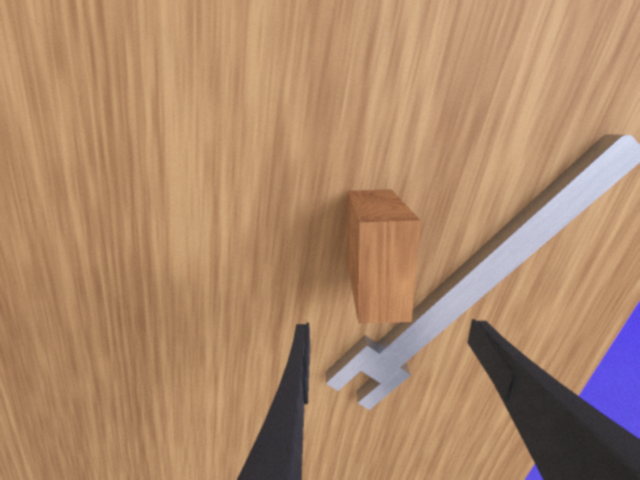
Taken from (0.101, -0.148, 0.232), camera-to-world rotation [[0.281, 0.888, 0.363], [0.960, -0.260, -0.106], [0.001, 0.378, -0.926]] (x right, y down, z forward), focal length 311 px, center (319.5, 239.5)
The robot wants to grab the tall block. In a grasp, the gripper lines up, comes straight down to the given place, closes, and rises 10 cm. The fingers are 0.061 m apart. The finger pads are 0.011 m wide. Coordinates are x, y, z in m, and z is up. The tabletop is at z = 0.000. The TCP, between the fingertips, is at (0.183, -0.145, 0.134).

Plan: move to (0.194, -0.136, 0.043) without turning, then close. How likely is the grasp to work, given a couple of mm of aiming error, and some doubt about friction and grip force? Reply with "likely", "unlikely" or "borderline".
likely

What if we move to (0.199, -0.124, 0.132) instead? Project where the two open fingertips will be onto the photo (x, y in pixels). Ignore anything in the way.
(369, 348) and (520, 345)

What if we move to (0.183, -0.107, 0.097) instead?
(386, 265) and (513, 263)

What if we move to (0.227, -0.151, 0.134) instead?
(325, 415) and (465, 412)

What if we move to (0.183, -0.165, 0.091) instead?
(274, 288) and (391, 285)

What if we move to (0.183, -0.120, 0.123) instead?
(368, 302) and (517, 299)

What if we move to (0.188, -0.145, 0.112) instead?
(314, 309) and (448, 306)

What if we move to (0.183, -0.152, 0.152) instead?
(288, 372) and (470, 369)

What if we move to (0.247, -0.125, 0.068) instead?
(369, 335) and (463, 333)
